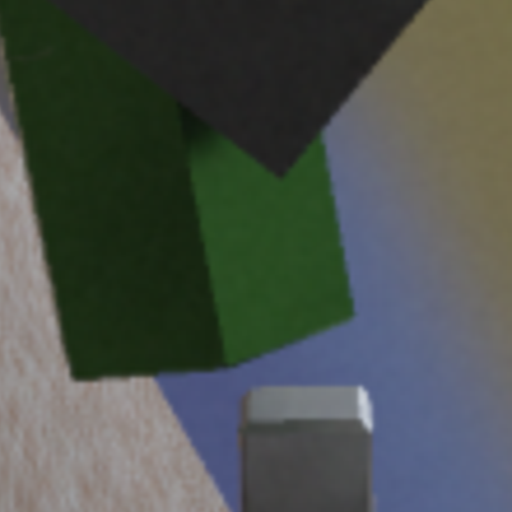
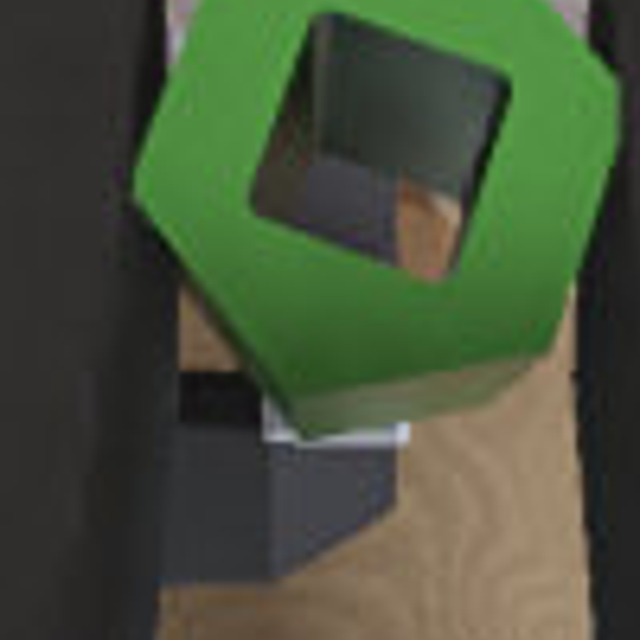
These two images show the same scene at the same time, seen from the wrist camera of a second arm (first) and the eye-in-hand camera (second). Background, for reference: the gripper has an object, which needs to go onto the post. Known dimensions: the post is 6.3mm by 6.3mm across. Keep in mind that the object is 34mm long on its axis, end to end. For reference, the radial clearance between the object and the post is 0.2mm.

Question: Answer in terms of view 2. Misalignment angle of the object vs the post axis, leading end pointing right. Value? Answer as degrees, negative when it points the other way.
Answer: -1

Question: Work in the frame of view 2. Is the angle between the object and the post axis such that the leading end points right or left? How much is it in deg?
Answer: Left, 1°

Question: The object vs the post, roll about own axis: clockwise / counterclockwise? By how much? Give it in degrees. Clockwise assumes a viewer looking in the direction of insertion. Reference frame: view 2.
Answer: Clockwise, 19°

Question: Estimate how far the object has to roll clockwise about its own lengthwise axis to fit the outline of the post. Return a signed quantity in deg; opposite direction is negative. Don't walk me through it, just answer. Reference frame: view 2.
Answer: -19

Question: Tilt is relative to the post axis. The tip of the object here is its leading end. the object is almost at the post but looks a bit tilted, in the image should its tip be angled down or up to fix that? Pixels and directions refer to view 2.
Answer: its tip should be angled up.

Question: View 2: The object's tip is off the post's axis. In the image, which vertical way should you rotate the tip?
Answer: Up

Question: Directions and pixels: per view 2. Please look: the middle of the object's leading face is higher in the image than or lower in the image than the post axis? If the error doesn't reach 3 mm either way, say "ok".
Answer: Higher

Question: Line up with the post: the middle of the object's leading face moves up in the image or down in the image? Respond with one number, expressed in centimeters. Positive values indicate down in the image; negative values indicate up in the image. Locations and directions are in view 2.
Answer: +0.48

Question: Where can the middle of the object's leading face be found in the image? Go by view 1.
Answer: (204, 334)

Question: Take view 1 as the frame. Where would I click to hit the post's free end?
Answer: (304, 402)

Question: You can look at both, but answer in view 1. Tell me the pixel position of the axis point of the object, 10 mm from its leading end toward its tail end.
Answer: (165, 135)

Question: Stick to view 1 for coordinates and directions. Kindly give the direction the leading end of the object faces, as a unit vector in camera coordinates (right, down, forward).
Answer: [0.18, 0.97, 0.15]

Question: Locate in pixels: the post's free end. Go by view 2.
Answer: (335, 366)

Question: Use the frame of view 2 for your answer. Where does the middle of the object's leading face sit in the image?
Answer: (364, 254)

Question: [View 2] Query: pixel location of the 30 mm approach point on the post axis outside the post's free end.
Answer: (322, 459)

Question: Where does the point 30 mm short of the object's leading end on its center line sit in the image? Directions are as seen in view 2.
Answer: (378, 160)

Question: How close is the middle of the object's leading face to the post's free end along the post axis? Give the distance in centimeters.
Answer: 0.32 cm

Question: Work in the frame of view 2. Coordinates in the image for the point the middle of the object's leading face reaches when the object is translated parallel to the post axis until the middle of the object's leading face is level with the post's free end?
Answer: (365, 250)

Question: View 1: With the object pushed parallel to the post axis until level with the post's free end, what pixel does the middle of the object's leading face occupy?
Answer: (206, 397)
